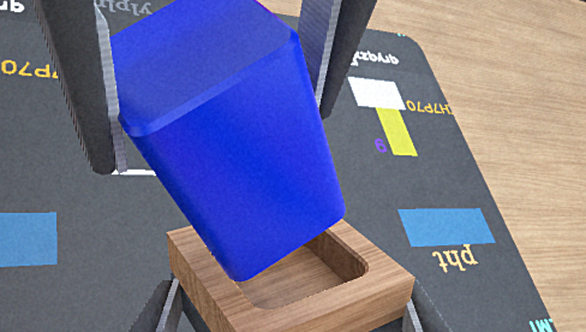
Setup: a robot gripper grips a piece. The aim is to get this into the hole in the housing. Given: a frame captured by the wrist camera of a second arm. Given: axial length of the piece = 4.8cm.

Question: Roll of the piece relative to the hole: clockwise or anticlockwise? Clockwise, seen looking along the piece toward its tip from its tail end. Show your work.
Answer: Across its tip, its midline runs from (212, 242) to (314, 177)
Matched to the hole, that would run from (213, 244) to (312, 176)
So it's rolled about 3° clockwise
Answer: Clockwise

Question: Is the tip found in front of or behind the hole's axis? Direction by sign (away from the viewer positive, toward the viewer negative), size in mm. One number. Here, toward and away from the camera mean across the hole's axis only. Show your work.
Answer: Tip at (264, 209), hole at (285, 253)
Gap along the axis ≈ 13.2 mm
Pushed straight in, it lands at (263, 252)
Its miss has a component of 0.2 px away from the viewer
Scale that way ≈ 2.25 px/mm
Offset = 0.2 / 2.25 = 0.1 mm
Answer: +0.1

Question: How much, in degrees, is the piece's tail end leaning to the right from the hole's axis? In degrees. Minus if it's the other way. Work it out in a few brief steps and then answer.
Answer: Tip at (264, 209)
30 mm back along its center line: (220, 121)
If it were straight, that would be at (266, 90)
The difference has a component of 42.3 px to the left
At about 4.8 px/mm, that's 42.3 / 4.8 = 8.8 mm
Its tail end leans asin(8.8 / 30) = 17° that way, so its tip points to the right
Answer: -17

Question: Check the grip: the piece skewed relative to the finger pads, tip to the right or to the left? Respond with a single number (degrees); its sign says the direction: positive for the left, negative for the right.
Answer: -22

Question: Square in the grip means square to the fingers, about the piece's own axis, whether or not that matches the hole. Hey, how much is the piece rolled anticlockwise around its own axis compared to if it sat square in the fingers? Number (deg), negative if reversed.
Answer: -1

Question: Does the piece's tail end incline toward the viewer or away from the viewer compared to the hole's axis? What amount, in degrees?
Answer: Toward, 21°

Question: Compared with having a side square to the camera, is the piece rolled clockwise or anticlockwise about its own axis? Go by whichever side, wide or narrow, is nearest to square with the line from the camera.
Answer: Anticlockwise

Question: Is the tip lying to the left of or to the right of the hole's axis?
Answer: Left

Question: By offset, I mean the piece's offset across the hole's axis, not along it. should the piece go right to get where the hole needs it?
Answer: yes

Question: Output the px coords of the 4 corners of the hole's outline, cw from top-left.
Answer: (202, 238), (304, 210), (373, 269), (260, 312)

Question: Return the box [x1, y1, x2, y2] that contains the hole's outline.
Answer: [202, 210, 373, 312]

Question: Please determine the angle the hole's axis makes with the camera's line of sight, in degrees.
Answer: 54°

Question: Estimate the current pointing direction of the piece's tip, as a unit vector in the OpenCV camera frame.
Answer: [0.25, 0.57, 0.78]
